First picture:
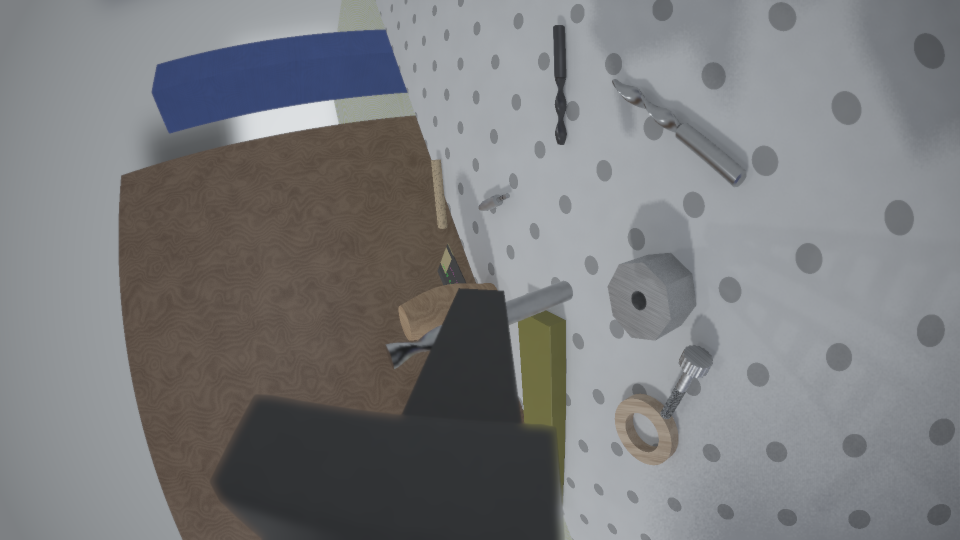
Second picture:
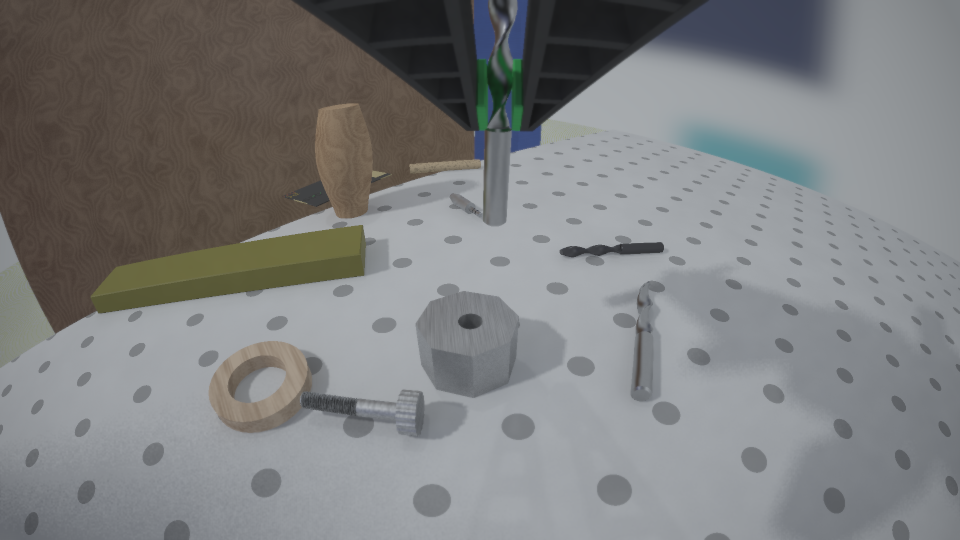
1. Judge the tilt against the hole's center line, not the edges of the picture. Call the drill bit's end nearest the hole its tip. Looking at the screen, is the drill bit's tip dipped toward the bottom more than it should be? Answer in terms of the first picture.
No

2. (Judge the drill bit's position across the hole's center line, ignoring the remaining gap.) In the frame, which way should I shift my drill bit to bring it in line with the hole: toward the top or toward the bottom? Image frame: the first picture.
bottom

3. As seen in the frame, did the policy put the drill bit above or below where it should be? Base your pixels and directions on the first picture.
Above

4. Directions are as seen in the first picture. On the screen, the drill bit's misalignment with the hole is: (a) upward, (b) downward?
(a) upward

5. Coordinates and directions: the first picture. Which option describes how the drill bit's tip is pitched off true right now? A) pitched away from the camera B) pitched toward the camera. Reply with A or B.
A

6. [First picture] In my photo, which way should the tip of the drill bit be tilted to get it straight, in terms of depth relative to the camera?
Toward the camera

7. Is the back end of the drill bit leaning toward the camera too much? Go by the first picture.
Yes

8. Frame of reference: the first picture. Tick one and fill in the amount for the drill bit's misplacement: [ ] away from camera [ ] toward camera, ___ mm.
Away from camera, 3.0 mm
